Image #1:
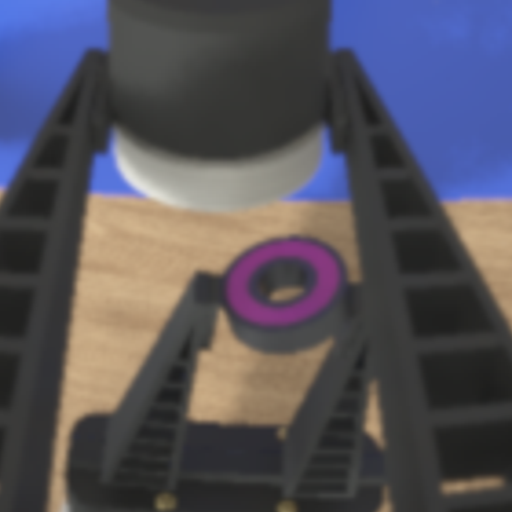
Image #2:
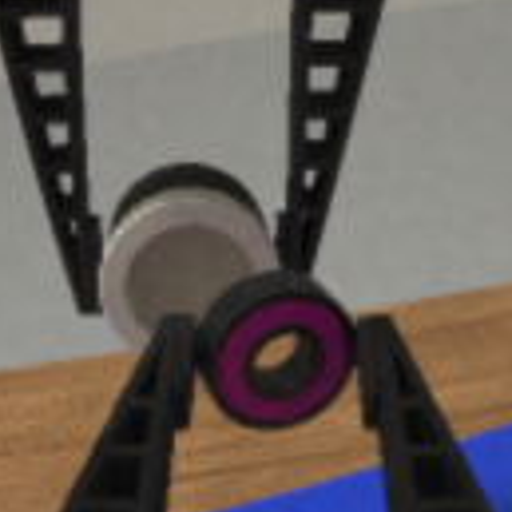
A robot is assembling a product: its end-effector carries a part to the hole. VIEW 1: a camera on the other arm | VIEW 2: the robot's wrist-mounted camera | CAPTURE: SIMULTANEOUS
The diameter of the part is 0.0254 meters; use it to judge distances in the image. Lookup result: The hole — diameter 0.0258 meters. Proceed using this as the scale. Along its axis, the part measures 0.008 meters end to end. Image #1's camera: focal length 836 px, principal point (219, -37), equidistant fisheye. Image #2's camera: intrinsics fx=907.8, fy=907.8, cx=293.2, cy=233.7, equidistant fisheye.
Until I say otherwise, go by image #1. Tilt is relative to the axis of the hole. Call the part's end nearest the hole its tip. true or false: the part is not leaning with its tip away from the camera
true
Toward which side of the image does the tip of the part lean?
Left
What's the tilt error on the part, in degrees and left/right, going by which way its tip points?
12° left
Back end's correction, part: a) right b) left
b
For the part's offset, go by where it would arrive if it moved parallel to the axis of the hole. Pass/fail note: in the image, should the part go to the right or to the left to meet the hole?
To the left
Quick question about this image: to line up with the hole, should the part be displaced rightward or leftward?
It should be displaced leftward.
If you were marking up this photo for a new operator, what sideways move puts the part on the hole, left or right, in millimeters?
Left, 12.1 mm
